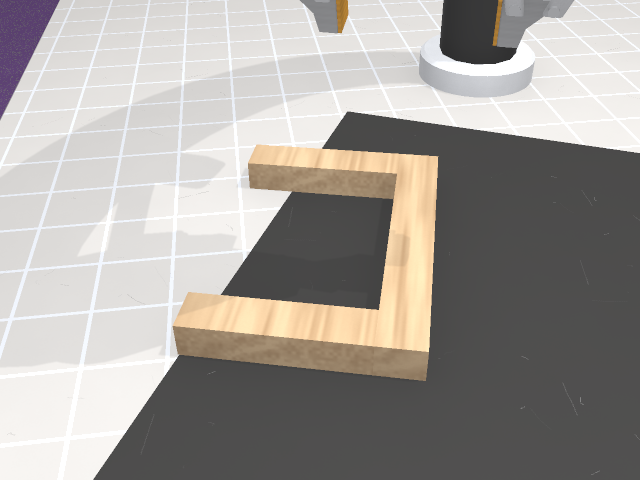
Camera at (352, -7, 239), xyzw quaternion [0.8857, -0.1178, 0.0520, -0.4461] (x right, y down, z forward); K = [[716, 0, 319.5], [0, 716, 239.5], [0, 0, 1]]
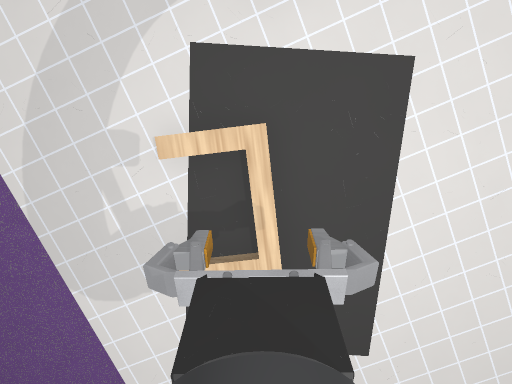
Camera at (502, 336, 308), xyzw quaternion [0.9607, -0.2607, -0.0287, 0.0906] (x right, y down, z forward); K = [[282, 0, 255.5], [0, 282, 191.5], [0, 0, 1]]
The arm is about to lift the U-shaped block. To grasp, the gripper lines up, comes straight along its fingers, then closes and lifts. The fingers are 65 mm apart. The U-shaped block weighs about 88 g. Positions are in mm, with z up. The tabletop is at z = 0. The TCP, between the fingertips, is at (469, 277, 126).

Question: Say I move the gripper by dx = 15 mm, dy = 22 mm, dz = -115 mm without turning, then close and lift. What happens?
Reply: It's held firmly, and lifts cleanly.

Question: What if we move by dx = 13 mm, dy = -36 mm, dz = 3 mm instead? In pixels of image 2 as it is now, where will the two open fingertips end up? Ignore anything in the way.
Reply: (256, 274) and (350, 273)

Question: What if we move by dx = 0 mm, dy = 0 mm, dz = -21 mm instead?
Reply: (216, 229) and (302, 227)

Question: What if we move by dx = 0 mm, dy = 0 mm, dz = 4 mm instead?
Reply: (211, 240) and (308, 239)

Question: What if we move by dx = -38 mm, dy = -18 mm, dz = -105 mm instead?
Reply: (206, 234) and (266, 233)

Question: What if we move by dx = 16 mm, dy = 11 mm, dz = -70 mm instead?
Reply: (232, 194) and (304, 193)

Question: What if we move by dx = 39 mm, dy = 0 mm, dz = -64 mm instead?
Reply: (260, 192) and (334, 191)

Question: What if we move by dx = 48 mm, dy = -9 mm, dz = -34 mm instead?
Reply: (277, 204) and (359, 202)
